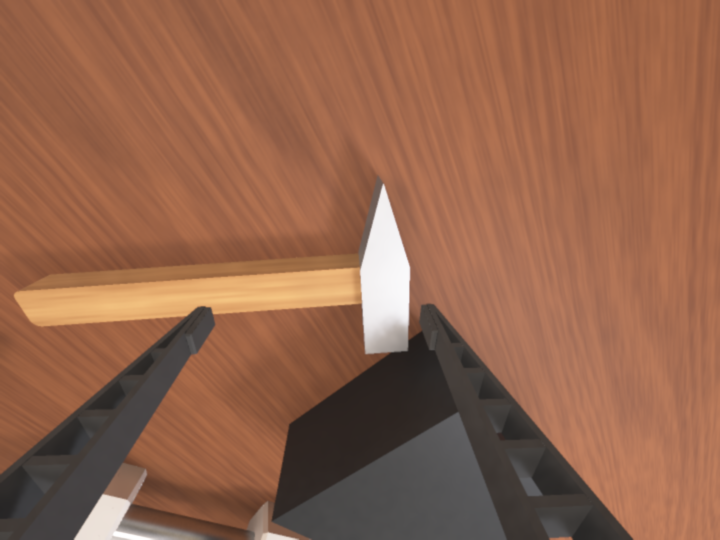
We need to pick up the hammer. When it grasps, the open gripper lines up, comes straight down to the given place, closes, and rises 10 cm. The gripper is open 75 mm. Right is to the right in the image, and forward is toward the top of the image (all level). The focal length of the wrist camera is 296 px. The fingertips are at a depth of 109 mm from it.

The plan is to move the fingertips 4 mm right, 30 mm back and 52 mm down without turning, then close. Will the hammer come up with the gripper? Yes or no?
No

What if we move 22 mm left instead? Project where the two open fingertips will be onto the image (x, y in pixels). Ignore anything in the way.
(151, 317) and (360, 314)

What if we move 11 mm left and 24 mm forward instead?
(161, 253) and (393, 253)
